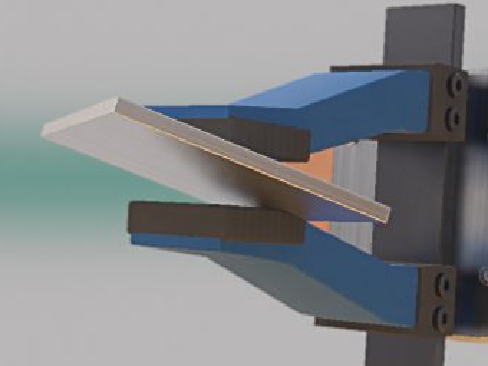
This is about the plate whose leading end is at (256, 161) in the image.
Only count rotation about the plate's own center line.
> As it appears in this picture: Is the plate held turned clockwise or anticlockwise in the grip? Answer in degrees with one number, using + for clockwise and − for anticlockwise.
17
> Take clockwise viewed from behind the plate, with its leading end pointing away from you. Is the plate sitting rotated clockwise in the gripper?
no
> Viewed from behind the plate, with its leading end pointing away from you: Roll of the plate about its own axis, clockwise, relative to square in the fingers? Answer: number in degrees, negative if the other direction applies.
-17
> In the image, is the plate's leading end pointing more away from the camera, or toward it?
toward
